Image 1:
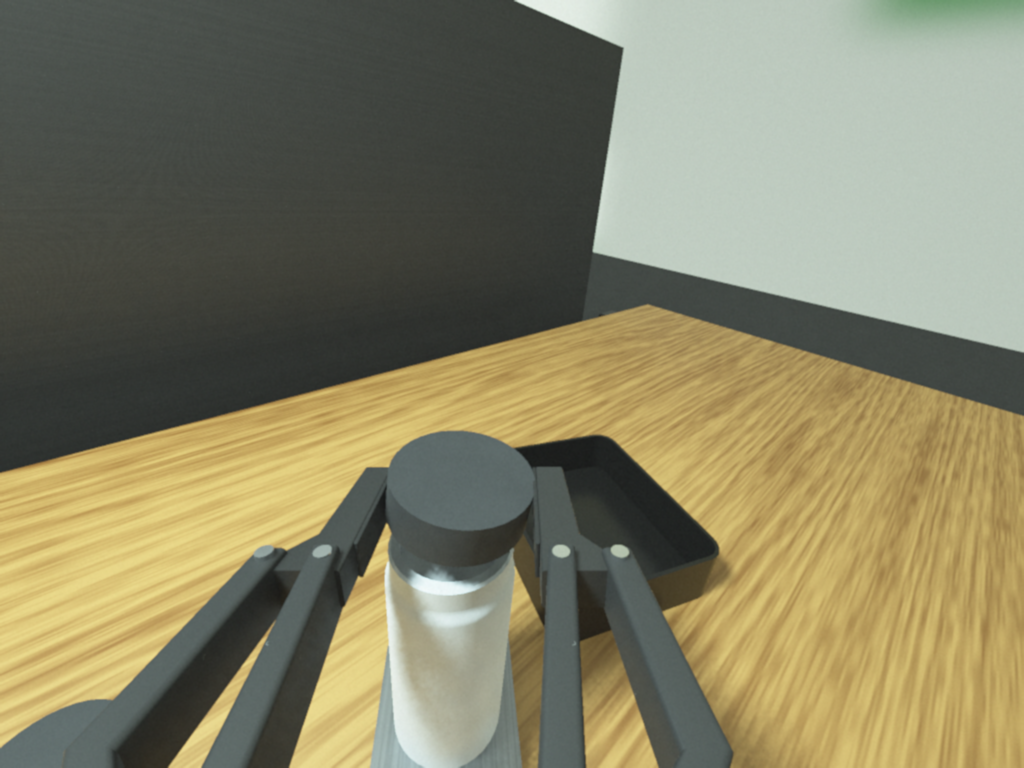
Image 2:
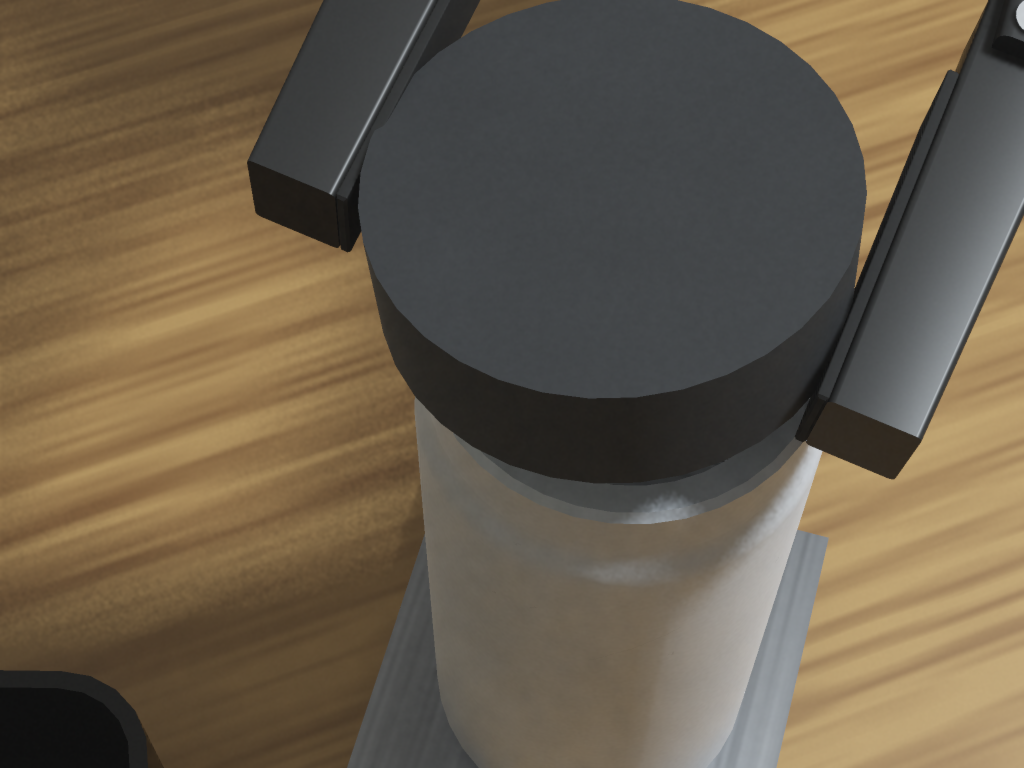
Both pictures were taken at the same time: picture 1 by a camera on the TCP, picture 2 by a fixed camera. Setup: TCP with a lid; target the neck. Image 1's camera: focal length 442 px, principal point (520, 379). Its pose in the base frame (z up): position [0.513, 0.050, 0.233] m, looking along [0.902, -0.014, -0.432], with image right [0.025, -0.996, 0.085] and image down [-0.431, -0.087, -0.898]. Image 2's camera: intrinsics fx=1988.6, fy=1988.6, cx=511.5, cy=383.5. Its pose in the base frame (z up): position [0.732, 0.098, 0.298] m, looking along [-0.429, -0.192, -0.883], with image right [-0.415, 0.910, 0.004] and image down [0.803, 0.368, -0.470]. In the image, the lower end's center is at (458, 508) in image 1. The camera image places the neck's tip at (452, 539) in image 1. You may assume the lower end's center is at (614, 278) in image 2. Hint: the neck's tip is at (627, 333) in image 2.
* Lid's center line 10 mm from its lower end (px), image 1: (461, 486)
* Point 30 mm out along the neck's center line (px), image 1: (453, 470)
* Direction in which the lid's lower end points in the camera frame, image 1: [-0.18, 0.87, 0.46]
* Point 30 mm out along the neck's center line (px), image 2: (645, 177)
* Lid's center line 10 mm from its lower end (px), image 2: (611, 219)
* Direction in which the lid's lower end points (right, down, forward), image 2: [0.07, 0.53, 0.84]
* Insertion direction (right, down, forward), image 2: [0.00, 0.47, 0.88]
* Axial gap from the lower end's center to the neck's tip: 12.9 mm
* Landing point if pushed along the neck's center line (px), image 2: (608, 339)
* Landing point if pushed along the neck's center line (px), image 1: (457, 536)
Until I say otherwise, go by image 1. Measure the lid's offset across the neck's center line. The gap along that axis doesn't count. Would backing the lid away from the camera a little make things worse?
Yes
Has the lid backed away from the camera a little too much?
Yes
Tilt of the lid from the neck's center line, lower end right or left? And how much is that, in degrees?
5 degrees left
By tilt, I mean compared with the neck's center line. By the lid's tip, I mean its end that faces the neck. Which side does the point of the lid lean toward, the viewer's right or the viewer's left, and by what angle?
The viewer's left, 5°
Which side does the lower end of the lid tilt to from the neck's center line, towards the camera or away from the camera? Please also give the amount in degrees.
3 degrees away
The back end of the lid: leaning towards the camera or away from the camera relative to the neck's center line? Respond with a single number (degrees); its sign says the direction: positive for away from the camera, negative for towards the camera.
-3
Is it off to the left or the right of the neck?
right
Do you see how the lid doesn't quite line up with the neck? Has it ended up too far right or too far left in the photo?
It's ended up too far right.
